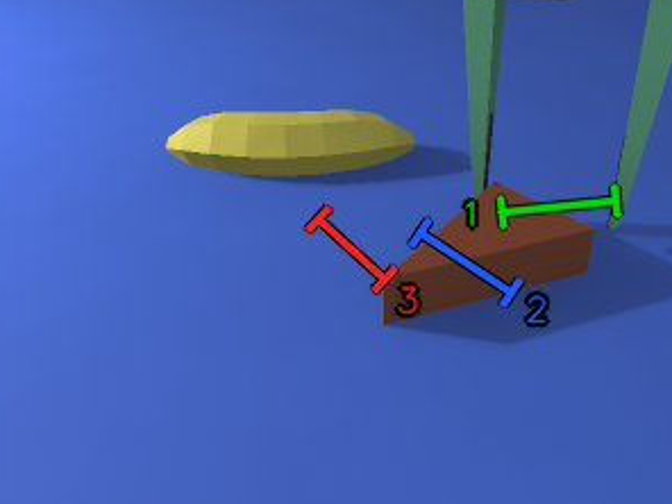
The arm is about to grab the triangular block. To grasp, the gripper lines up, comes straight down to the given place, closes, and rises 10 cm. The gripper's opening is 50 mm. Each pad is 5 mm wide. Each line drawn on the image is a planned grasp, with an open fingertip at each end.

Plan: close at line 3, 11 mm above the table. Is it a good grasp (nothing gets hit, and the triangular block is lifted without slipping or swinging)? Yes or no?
No
